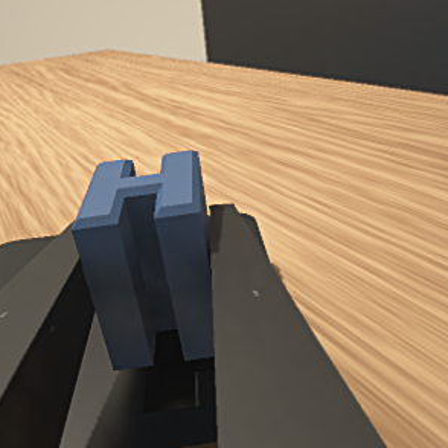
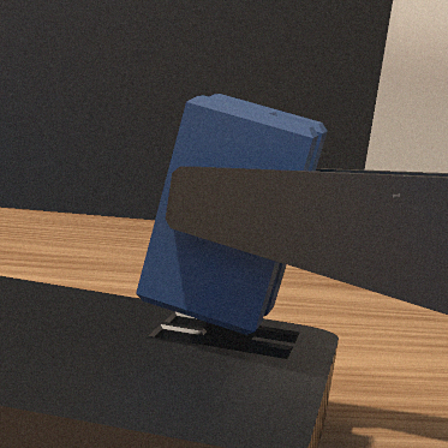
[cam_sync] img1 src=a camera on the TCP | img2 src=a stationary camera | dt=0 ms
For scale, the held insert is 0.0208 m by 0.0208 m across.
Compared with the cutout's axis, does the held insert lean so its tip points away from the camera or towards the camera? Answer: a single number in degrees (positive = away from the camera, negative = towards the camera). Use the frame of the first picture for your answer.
8
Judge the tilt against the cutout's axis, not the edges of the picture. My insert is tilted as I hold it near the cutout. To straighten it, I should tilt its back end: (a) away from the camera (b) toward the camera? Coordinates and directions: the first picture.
a
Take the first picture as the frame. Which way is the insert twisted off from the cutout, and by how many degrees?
Clockwise, 2°
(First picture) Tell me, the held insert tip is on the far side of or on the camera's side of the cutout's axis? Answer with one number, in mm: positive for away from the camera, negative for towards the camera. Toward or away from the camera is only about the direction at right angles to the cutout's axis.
4
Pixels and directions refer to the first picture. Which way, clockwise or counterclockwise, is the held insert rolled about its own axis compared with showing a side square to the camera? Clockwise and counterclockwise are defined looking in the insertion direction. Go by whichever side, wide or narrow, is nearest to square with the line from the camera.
clockwise
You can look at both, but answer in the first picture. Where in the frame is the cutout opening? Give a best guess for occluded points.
(203, 352)
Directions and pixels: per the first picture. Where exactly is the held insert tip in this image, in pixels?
(172, 322)
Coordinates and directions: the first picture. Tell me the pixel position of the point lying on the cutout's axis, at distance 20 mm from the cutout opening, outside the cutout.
(192, 267)
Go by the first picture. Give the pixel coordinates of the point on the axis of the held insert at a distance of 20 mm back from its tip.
(155, 245)
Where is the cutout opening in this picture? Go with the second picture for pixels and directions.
(227, 333)
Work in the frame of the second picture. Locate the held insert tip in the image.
(205, 307)
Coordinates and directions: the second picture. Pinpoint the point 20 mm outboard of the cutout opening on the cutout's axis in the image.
(243, 223)
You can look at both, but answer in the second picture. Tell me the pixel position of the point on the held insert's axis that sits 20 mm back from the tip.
(237, 196)
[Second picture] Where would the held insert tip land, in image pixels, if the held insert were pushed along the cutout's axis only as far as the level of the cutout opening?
(201, 336)
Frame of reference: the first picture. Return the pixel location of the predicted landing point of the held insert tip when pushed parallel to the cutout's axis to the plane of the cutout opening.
(175, 343)
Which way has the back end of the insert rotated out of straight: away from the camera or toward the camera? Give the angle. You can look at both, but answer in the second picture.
Toward the camera, 3°
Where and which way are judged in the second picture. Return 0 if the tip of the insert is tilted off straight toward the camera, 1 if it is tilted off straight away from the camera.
1
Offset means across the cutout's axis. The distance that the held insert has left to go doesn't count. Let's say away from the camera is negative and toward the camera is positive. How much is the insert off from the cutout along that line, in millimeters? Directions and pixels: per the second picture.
+5 mm
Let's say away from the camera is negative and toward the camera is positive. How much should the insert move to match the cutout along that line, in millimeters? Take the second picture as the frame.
-5 mm
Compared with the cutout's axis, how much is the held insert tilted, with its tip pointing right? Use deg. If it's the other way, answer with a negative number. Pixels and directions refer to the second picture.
-8
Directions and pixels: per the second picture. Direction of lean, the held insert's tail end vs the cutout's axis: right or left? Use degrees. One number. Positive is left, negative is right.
-8
